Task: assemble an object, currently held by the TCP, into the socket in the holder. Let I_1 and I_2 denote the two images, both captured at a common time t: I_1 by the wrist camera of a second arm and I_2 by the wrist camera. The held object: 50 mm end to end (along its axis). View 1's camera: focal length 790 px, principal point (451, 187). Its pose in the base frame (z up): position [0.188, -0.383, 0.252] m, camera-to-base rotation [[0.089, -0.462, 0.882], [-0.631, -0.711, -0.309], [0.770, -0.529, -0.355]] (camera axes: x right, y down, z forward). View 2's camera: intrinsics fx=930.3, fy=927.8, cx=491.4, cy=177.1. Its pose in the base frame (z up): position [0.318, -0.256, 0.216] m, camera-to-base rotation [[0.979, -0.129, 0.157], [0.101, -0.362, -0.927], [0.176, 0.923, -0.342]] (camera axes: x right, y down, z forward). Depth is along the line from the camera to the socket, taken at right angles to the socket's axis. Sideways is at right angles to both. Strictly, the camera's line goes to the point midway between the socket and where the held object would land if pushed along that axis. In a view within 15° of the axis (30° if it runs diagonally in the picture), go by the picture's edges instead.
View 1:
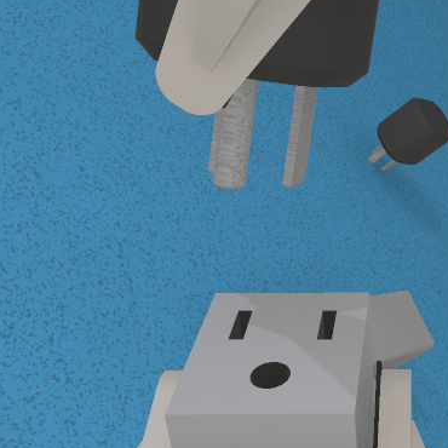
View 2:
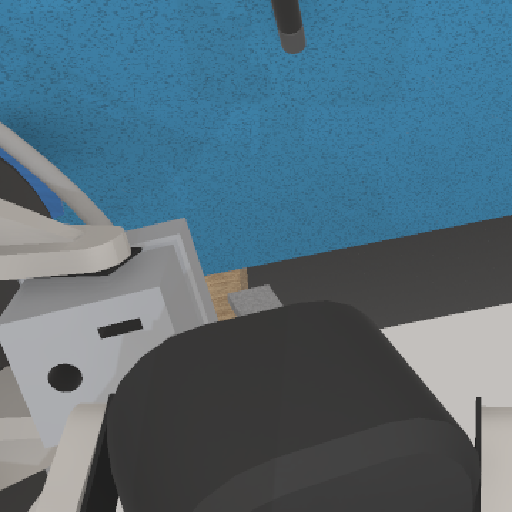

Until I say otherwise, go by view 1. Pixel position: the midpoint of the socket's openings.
(277, 347)
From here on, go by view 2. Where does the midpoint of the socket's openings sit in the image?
(101, 368)
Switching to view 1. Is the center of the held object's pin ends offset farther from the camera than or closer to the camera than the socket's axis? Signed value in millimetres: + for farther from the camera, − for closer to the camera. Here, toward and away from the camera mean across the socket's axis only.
24
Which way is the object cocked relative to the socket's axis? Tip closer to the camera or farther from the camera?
Closer
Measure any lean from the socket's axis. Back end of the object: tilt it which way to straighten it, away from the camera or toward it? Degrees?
Toward the camera, 15°
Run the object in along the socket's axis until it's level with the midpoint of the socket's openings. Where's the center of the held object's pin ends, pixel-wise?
(254, 259)
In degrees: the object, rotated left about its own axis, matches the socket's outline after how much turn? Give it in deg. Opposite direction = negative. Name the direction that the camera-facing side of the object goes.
-12
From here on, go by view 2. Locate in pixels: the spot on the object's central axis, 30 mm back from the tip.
(281, 453)
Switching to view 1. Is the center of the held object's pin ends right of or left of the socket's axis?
Left
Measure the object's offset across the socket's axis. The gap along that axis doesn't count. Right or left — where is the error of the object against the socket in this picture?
Left
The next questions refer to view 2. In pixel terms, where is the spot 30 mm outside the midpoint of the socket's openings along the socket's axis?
(57, 479)
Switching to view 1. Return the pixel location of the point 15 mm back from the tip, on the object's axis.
(256, 88)
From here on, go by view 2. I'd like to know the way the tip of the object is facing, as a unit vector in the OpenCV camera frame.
[-0.51, -0.37, 0.78]
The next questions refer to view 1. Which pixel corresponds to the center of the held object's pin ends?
(244, 182)
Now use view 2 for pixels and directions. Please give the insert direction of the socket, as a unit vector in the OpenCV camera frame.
[-0.19, -0.31, 0.93]
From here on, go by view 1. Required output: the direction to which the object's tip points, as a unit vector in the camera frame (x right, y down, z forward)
[-0.17, 0.97, 0.16]
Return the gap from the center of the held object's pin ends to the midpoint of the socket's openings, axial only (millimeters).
15 mm
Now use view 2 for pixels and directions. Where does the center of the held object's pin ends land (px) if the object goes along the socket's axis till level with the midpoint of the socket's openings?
(223, 294)
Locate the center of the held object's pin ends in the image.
(216, 335)
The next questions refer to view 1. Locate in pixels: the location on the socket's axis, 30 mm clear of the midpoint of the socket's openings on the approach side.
(255, 155)
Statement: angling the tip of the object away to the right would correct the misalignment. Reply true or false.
true
